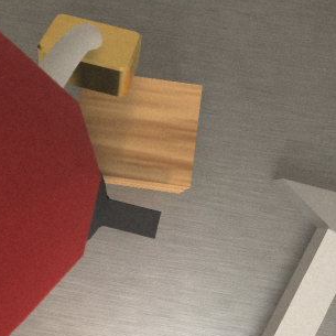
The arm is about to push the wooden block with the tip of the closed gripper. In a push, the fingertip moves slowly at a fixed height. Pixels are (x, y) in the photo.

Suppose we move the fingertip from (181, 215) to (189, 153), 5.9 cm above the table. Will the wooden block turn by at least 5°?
Yes.
